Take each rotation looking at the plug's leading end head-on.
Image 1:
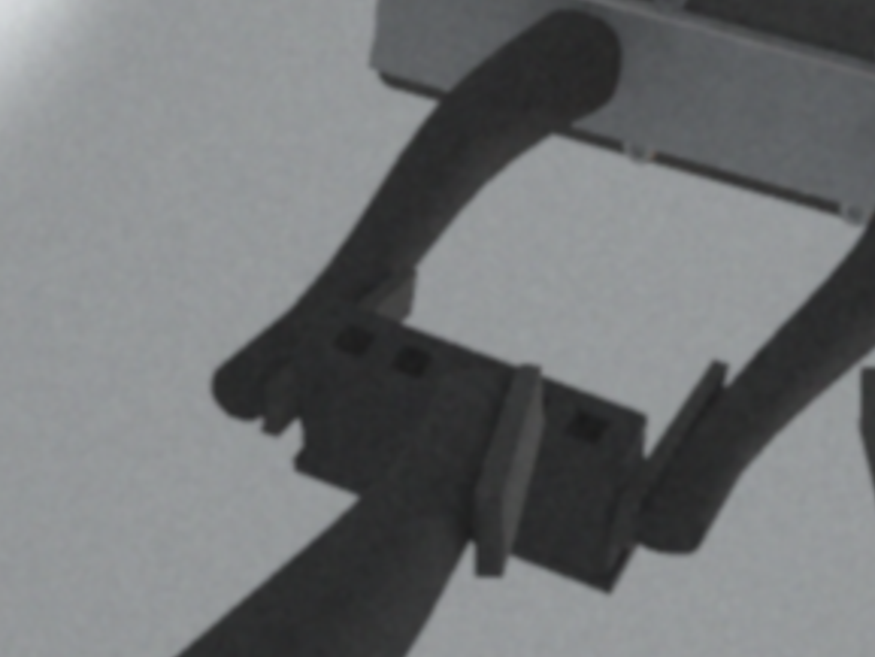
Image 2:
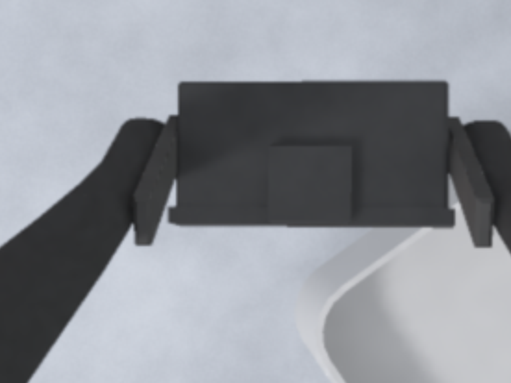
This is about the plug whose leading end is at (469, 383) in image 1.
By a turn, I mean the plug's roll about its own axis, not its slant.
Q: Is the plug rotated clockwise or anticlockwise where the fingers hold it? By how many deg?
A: 4 degrees clockwise

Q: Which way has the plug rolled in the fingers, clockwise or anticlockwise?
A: Clockwise
